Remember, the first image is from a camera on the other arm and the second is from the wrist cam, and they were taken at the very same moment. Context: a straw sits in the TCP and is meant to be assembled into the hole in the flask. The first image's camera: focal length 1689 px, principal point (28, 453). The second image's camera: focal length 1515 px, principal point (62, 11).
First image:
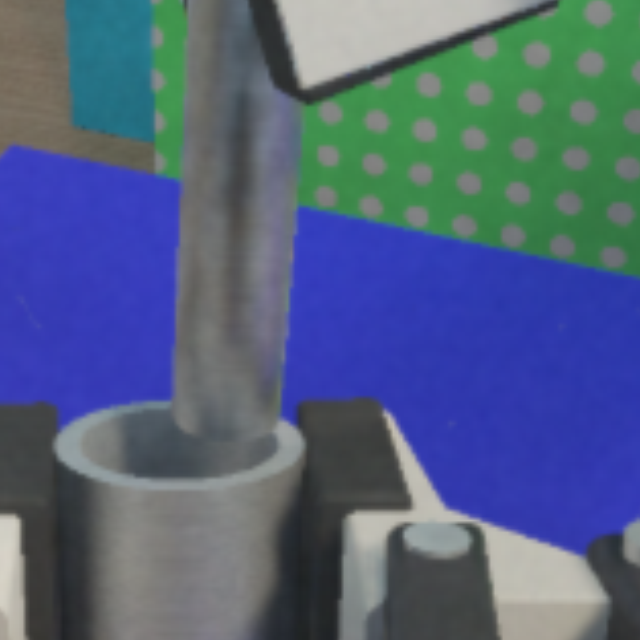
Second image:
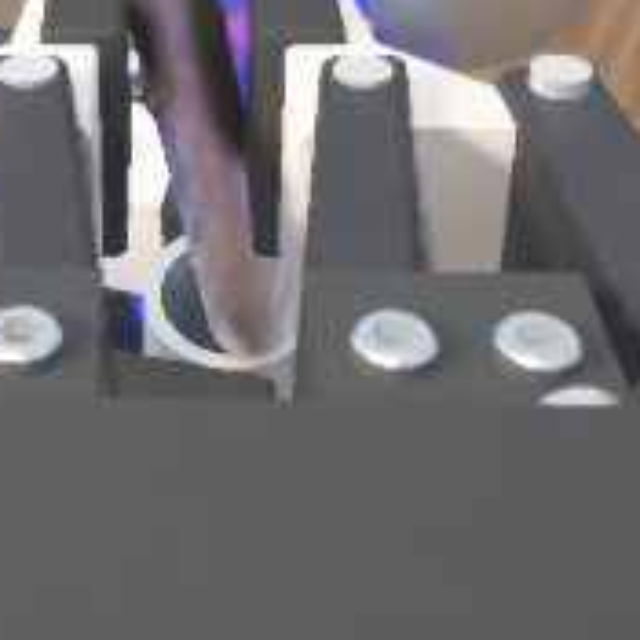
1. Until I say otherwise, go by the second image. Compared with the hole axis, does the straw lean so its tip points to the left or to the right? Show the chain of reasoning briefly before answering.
Tip at (248, 321)
30 mm back along its center line: (208, 150)
If it were straight, that would be at (259, 149)
The difference has a component of 51.6 px to the left
At about 9.94 px/mm, that's 51.6 / 9.94 = 5.2 mm
Its back end leans asin(5.2 / 30) = 10° that way, so its tip points to the right
So: right

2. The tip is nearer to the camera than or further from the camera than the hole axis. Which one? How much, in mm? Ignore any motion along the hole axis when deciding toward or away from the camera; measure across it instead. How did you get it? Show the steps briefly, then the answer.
The second image: tip at (248, 321), hole at (229, 294)
The first image: tip at (225, 414), hole at (178, 442)
Let g be the gap along the axis, d the offset away from the second image's camera, and s the offset to the right in the second image
s ≈ 2.3 mm
In the second image it looks -2.9 mm out along the axis: 0.58 g + 0.81 d - 0.01 s = -2.9
In the first image it looks 2.3 mm out along the axis: 0.93 g - 0.06 d + 0.36 s = 2.3
Solving: g = 1.3 mm, d = -4.5 mm
So: nearer, 4.5 mm

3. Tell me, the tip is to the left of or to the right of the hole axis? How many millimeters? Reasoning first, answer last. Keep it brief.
Tip at (248, 321), hole at (229, 294)
Gap along the axis ≈ 1.3 mm
Pushed straight in, it lands at (247, 328)
Its miss has a component of 19.9 px to the right
Scale that way ≈ 8.66 px/mm
Offset = 19.9 / 8.66 = 2.3 mm
So: right, 2.3 mm
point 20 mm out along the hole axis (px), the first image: (177, 203)
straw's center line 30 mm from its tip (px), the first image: (246, 64)
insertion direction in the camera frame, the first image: [0.04, 0.93, 0.37]
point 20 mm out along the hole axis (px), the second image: (235, 185)
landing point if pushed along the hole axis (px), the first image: (225, 428)

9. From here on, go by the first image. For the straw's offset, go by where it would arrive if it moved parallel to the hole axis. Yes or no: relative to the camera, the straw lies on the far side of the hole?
Yes

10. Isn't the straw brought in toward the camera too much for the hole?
No

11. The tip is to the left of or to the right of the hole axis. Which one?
right

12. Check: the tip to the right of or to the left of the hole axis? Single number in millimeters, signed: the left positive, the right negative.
-3.9

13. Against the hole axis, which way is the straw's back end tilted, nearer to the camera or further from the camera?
nearer

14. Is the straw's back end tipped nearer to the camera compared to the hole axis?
yes

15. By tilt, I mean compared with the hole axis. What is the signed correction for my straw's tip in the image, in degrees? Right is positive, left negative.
2°

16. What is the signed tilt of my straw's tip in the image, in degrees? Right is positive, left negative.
-2°
